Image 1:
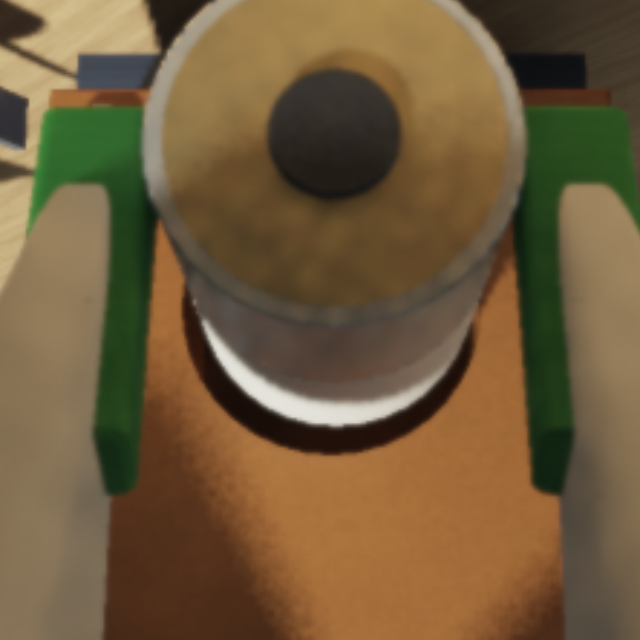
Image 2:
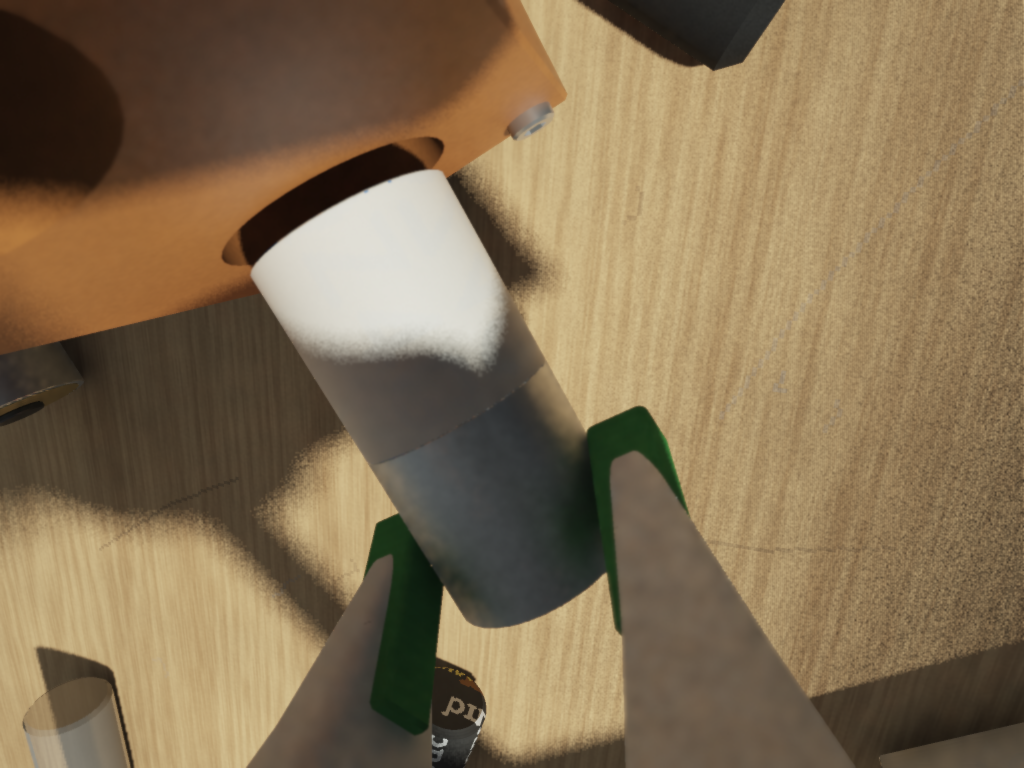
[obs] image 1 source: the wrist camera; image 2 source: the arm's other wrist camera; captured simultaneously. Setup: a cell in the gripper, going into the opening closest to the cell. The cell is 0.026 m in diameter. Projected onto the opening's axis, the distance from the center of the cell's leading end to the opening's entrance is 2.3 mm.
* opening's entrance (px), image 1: (331, 305)
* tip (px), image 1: (336, 289)
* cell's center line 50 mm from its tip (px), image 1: (334, 136)
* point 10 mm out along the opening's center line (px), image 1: (331, 283)
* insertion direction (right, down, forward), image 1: [0.00, 0.24, 0.97]
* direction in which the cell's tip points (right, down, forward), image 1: [0.00, 0.24, 0.97]
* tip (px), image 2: (349, 224)
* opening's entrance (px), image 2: (338, 205)
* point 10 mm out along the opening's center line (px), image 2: (381, 280)
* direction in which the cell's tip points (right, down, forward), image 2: [-0.49, -0.86, -0.16]
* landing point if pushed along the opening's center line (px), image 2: (339, 207)
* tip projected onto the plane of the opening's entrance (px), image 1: (336, 294)
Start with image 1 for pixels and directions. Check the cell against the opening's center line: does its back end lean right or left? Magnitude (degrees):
0°
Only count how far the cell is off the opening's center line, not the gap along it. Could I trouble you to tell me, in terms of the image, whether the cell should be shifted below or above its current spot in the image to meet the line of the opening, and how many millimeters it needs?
Below, 1.0 mm
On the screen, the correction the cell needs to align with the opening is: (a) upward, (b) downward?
(b) downward
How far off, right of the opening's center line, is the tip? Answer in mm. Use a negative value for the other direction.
+0.5
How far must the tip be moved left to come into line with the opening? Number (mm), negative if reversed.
+0.5
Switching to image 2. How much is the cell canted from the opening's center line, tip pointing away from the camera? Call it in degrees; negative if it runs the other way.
0
